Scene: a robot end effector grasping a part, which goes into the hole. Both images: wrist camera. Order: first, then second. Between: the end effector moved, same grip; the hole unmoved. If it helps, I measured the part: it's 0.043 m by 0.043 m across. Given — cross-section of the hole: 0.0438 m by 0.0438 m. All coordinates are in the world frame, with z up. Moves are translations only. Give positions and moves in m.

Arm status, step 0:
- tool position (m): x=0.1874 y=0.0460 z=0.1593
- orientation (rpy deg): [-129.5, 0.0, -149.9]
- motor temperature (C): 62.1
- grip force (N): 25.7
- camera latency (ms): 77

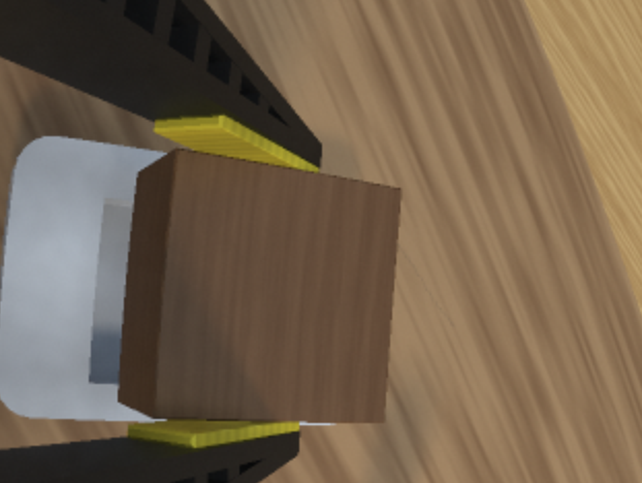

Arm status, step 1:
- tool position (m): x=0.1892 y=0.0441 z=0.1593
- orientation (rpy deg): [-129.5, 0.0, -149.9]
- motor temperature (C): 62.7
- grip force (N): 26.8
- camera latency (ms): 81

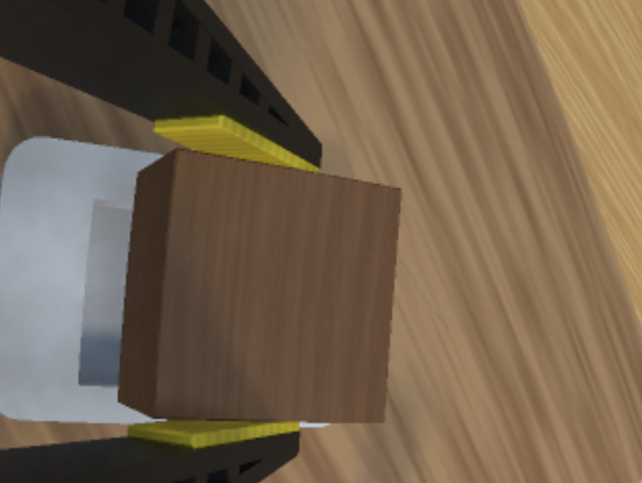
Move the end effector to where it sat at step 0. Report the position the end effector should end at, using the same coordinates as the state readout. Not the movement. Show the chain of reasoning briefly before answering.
Now at x=0.1892 y=0.0441 z=0.1593
Move by x=-0.0018 y=0.0019 z=0.0000
x: 0.1892 - 0.0018 = 0.1874
y: 0.0441 + 0.0019 = 0.0460
z: 0.1593 + 0.0000 = 0.1593
Answer: x=0.1874 y=0.0460 z=0.1593

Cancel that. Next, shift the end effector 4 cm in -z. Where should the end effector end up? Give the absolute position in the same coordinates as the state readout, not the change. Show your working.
Now at x=0.1892 y=0.0441 z=0.1593
Move by x=0.0000 y=0.0000 z=-0.0400
x: 0.1892 + 0.0000 = 0.1892
y: 0.0441 + 0.0000 = 0.0441
z: 0.1593 - 0.0400 = 0.1193
Answer: x=0.1892 y=0.0441 z=0.1193

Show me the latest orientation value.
[-129.5, 0.0, -149.9]
